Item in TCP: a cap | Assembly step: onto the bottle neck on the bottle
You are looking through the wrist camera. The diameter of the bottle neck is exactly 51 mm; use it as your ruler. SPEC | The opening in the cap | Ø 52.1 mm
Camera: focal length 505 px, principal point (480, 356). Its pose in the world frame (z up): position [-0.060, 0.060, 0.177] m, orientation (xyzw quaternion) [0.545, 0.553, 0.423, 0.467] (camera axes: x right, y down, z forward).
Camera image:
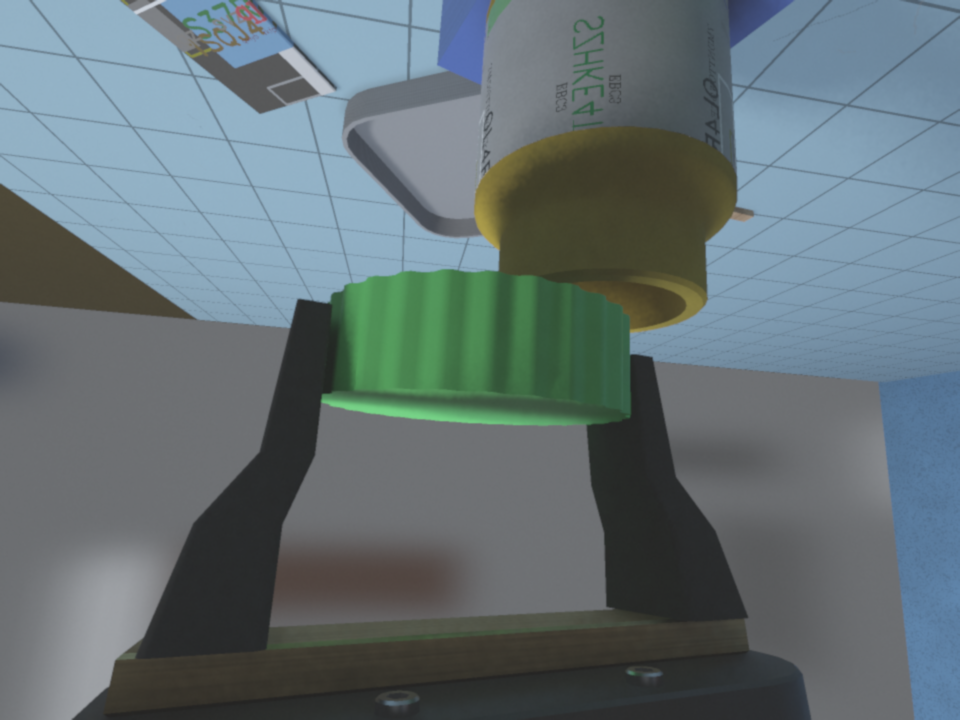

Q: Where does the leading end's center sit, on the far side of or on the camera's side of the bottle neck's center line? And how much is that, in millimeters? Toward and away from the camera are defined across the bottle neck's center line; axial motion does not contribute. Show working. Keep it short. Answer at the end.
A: Leading end at (478, 324), bottle neck at (597, 310)
Gap along the axis ≈ 12.9 mm
Pushed straight on, it lands at (482, 261)
Its miss has a component of 46.7 px towards the camera
Scale that way ≈ 1.51 px/mm
Offset = 46.7 / 1.51 = 30.9 mm
Answer: camera's side, 30.9 mm
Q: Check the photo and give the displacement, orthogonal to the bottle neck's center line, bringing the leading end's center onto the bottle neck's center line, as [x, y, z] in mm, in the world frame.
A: [28.6, 28.4, 0.0]
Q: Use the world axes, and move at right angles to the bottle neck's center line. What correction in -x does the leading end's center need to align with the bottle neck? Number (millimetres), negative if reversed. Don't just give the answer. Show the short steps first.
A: Move right ≈ 25.8 mm, along [-0.09, 1.00, 0.00]
Move away from the camera ≈ 31.0 mm, along [1.00, 0.09, 0.00]
x: 25.8 × -0.09 + 31.0 × 1.0 = 28.7 mm
Answer: -28.7
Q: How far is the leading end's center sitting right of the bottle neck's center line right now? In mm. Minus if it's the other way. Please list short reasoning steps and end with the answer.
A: Leading end at (478, 324), bottle neck at (597, 310)
Gap along the axis ≈ 12.9 mm
Pushed straight on, it lands at (482, 261)
Its miss has a component of 115.2 px left
Scale that way ≈ 4.46 px/mm
Offset = 115.2 / 4.46 = 25.8 mm
Answer: -25.8
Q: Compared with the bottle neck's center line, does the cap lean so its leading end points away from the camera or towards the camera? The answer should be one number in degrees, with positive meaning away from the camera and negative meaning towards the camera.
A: 0
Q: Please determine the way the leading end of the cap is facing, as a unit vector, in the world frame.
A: [0.00, 0.00, -1.00]
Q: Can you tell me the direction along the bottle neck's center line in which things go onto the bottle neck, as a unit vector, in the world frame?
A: [0.00, 0.00, -1.00]
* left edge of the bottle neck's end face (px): (501, 308)
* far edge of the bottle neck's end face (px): (588, 334)
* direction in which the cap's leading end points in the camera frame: [0.06, -0.98, 0.21]
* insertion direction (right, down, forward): [0.06, -0.98, 0.21]
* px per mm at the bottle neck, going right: 4.0
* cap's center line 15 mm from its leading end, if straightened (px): (473, 400)
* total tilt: 0°
